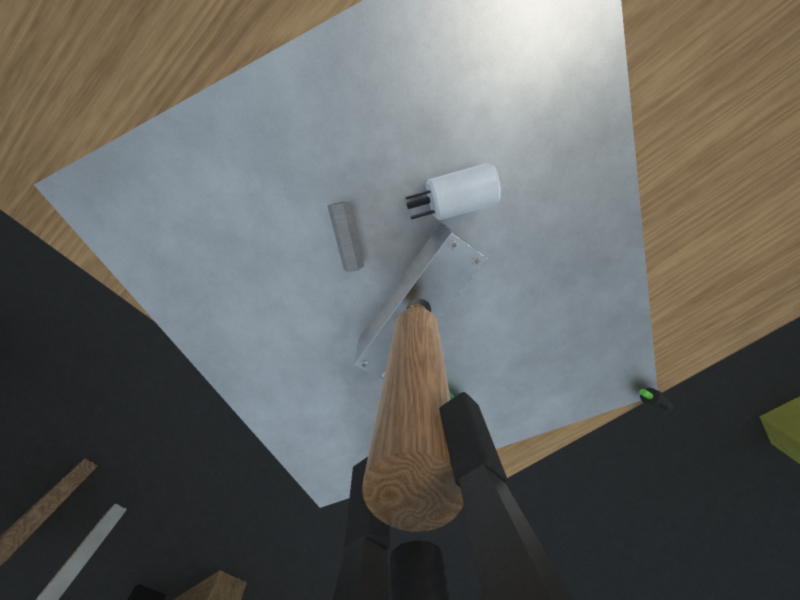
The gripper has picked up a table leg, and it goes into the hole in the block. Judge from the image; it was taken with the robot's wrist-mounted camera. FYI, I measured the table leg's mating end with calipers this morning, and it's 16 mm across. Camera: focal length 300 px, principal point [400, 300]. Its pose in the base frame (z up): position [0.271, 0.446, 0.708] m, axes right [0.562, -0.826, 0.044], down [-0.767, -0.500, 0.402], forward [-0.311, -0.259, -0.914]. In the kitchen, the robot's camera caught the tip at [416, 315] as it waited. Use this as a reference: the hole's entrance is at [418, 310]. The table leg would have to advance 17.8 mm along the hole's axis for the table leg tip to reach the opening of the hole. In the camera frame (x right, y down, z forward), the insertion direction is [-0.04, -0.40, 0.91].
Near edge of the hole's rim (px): [416, 299]
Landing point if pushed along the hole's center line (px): [414, 304]
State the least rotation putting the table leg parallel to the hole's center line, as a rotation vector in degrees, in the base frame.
[9, -3, 0]
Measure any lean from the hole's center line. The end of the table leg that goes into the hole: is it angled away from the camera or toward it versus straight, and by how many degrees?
Away from the camera, 9°
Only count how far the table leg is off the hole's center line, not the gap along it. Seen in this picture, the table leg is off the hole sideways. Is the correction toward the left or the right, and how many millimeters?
Toward the right, 2.3 mm
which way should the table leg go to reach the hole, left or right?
right
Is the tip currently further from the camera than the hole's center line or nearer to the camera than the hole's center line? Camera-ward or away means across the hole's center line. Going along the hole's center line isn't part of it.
Nearer
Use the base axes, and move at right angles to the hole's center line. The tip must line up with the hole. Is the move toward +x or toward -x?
-x
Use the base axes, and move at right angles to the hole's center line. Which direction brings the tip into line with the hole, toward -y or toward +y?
-y
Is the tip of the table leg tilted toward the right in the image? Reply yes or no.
yes
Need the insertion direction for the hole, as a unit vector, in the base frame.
[0.00, 0.00, -1.00]
